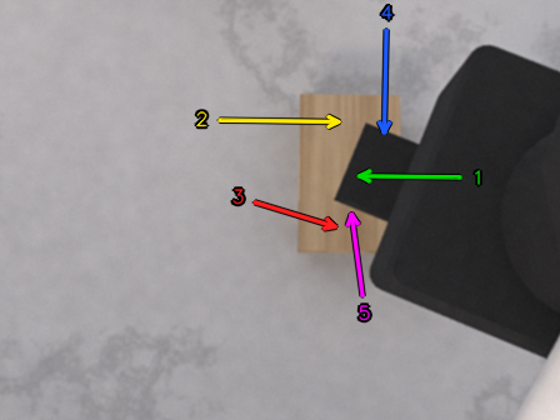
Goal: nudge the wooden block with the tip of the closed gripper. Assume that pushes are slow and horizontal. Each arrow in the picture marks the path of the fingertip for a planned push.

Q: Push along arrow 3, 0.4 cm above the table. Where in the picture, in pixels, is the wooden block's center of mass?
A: (347, 176)

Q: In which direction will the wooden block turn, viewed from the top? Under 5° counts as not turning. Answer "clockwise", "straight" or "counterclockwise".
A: counterclockwise
